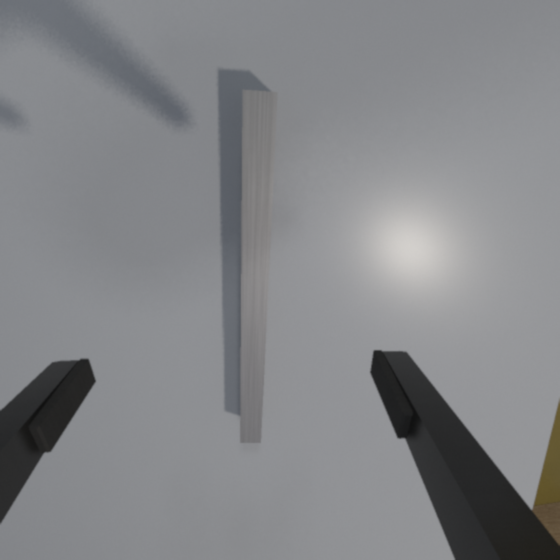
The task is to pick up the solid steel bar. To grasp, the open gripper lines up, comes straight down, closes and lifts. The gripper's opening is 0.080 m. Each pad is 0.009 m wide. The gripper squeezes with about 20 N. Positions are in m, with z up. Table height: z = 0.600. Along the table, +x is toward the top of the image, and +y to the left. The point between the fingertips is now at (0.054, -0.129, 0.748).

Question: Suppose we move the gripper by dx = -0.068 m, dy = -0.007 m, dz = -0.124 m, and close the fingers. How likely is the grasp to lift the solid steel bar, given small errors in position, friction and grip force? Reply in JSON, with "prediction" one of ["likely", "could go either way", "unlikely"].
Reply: {"prediction": "could go either way"}

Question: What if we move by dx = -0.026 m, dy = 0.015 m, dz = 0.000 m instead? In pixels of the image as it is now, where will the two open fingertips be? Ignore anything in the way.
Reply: (63, 434) and (314, 424)

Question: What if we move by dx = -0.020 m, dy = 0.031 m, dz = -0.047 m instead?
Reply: (82, 334) and (266, 329)

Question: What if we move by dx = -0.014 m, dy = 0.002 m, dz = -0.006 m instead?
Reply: (105, 390) and (354, 382)

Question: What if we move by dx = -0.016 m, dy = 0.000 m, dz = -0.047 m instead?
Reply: (152, 324) and (335, 319)
